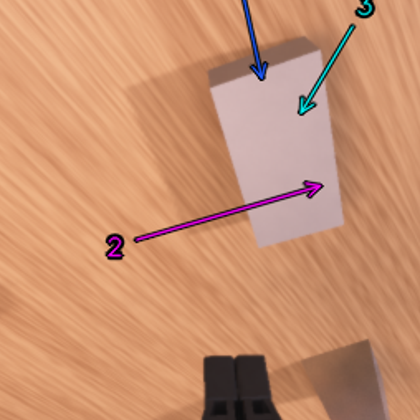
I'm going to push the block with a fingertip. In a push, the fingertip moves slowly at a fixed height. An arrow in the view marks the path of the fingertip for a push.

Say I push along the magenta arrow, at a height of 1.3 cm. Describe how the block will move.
It slides, and turns counterclockwise by about 55° (seen from above).
